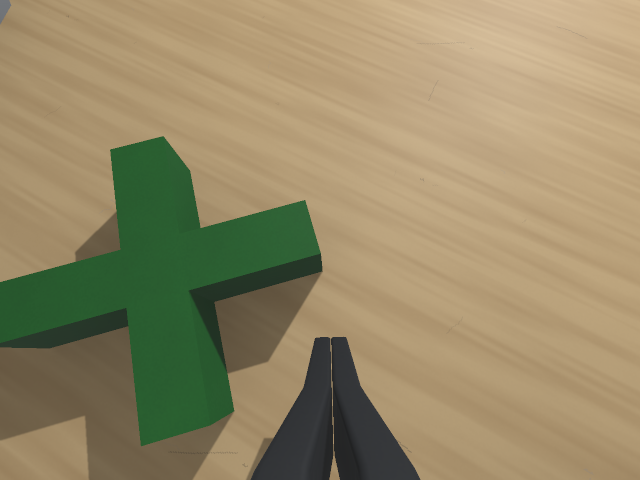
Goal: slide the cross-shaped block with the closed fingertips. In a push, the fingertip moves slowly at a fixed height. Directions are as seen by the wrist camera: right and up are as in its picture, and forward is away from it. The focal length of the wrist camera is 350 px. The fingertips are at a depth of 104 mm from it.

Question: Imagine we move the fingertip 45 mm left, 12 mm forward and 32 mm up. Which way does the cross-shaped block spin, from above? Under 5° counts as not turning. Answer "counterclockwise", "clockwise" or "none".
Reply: counterclockwise
